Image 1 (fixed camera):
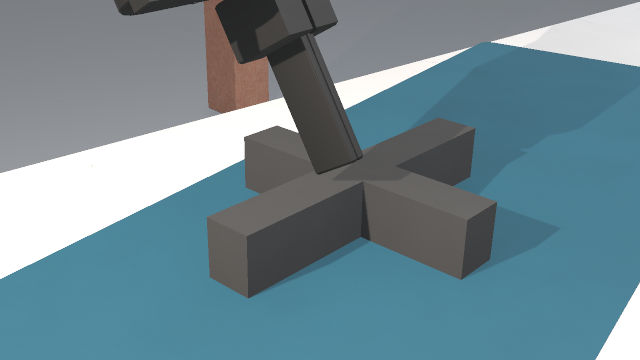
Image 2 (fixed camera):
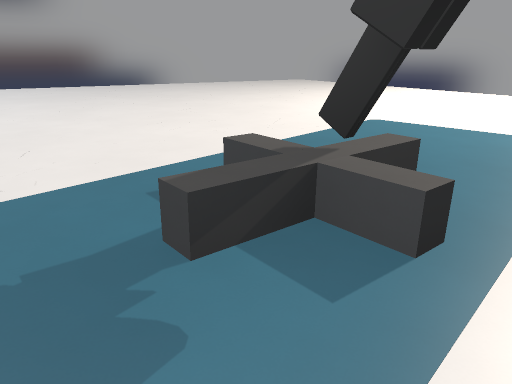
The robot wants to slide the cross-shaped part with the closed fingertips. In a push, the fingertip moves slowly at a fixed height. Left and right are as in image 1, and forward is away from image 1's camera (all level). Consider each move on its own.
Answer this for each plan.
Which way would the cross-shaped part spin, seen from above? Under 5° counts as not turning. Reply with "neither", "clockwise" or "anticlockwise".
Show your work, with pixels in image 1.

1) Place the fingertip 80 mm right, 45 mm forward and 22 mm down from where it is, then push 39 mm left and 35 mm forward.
Center of mass: [358, 193]
Path: [507, 173] to [416, 144]
Looking along the push, its line passes 64 mm right of the center of mass.
Pushing on the right turns it counterclockwise.
Answer: anticlockwise

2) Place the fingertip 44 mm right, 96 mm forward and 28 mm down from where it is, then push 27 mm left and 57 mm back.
Center of mass: [358, 193]
Path: [417, 144] to [373, 189]
The line of the push goes through the center of mass.
The fingertip meets that side 73° from head-on, so it slides along it, and the force ends up left of the center of mass.
That turns it clockwise.
Answer: clockwise
